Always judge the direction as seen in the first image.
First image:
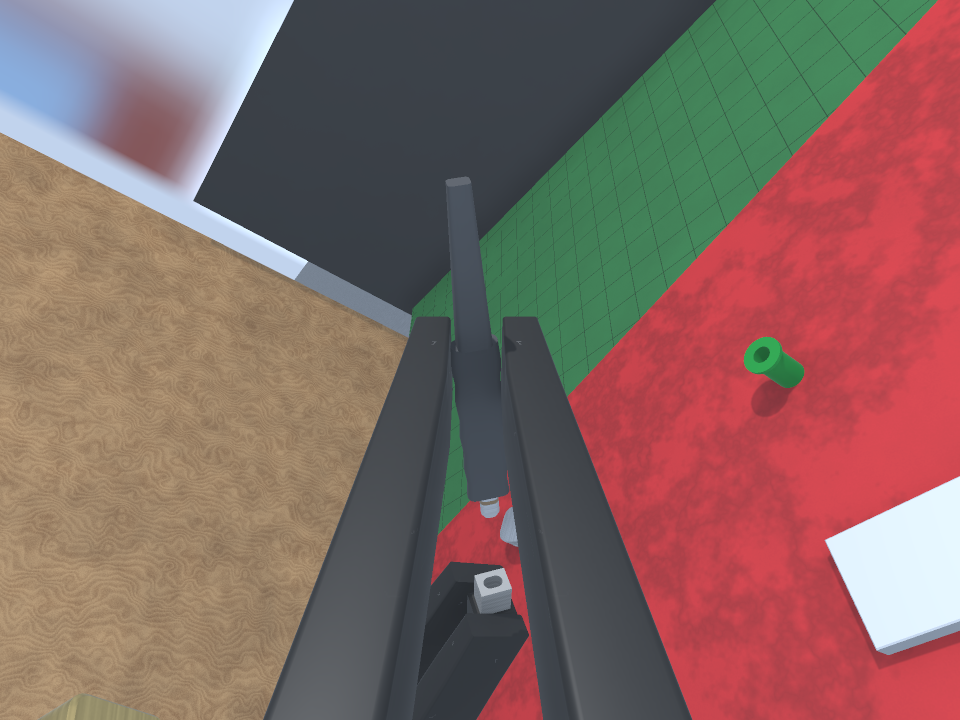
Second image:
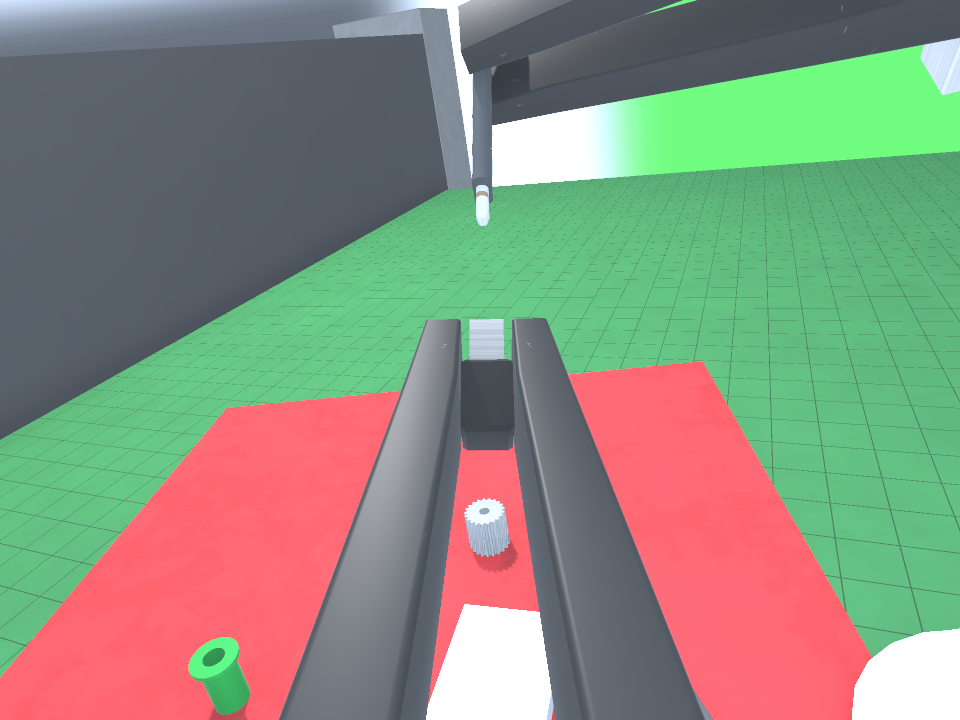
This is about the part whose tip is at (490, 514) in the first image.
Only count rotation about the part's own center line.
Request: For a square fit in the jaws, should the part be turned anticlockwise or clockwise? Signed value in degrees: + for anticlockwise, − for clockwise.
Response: -11.2
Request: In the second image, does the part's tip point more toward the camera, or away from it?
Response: toward
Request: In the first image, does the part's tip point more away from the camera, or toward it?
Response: away
